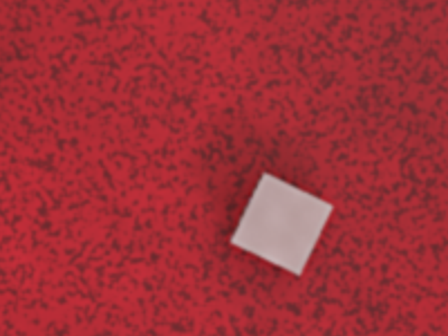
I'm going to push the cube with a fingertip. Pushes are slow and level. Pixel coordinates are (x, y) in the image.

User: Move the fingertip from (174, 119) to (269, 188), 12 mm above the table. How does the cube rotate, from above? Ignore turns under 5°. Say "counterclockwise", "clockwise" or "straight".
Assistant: clockwise
